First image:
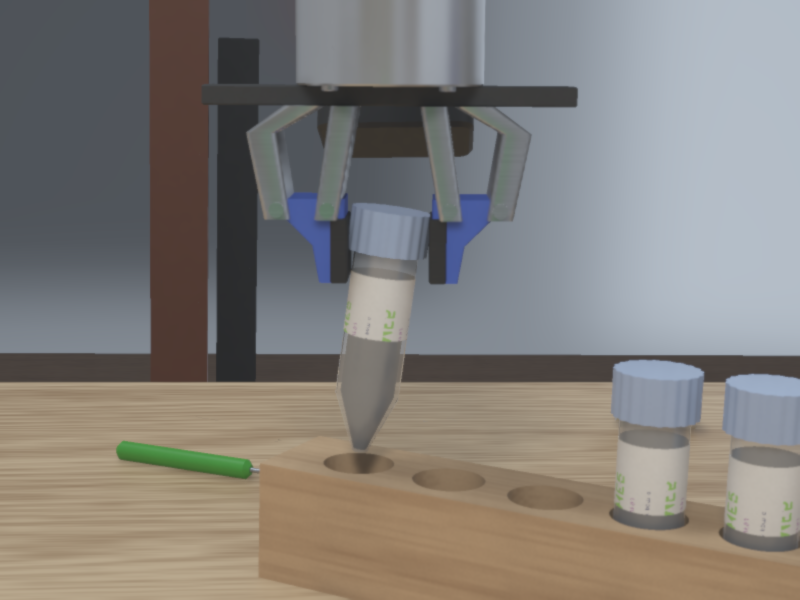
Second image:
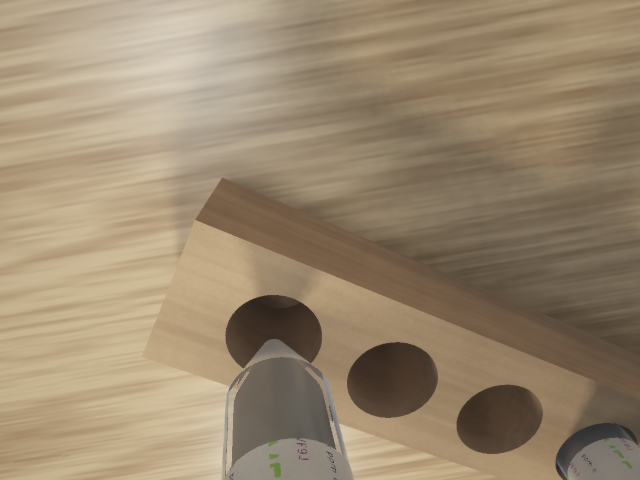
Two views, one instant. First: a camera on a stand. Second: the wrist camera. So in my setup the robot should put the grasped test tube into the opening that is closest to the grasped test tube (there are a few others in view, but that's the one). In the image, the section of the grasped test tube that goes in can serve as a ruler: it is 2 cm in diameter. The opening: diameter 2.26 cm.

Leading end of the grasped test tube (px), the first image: (359, 450)
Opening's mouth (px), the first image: (358, 463)
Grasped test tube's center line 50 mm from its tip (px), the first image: (380, 296)
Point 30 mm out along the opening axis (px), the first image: (361, 371)
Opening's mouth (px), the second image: (274, 337)
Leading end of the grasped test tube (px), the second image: (273, 348)
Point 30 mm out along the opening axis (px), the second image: (265, 432)
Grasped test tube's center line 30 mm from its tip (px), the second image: (283, 449)
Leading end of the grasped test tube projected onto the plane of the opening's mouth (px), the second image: (274, 337)
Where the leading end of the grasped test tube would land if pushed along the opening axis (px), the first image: (359, 463)

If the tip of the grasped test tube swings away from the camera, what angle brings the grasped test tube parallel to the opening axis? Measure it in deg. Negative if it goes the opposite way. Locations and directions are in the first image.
-0.2

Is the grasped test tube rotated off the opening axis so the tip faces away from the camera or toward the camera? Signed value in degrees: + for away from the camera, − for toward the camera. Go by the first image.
0.2

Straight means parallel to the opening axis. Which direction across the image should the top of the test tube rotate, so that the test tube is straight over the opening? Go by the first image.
Left

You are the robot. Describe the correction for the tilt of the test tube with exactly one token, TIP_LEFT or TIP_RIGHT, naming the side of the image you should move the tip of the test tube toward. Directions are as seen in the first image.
TIP_RIGHT
